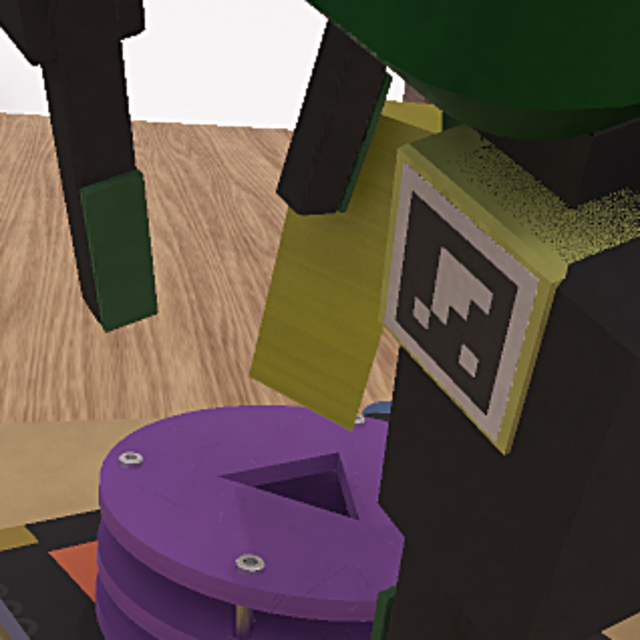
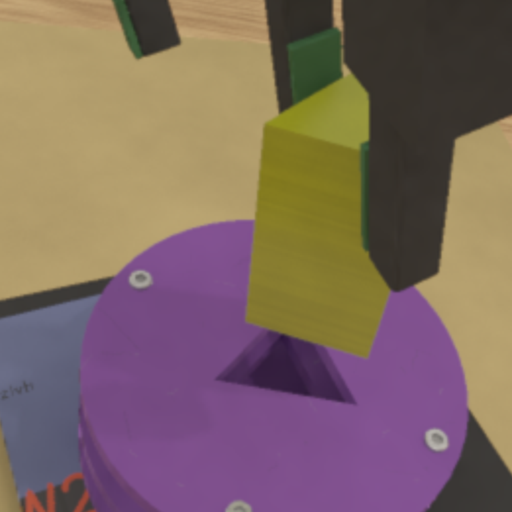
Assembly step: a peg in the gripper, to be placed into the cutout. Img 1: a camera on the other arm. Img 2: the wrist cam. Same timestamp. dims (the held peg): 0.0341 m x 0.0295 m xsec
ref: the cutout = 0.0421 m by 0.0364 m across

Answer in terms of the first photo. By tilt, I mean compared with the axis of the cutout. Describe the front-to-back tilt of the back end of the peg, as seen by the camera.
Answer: Leaning toward the camera
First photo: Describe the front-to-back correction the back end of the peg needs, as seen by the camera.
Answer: Leaning away from the camera
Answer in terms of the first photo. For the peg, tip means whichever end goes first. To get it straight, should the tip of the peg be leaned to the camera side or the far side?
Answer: Lean it 4° to the camera side.
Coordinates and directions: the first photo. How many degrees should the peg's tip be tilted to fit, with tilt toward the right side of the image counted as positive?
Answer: 7°
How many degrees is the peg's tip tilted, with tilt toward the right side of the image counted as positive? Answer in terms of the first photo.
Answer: -7°
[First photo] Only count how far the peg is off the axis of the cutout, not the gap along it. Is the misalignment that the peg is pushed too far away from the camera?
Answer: Yes
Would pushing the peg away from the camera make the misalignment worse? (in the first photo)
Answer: Yes
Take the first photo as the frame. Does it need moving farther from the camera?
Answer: No.
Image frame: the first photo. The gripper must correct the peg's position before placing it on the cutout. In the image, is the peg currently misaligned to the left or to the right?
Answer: To the right
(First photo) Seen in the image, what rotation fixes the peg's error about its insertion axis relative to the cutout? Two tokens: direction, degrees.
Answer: anticlockwise 11
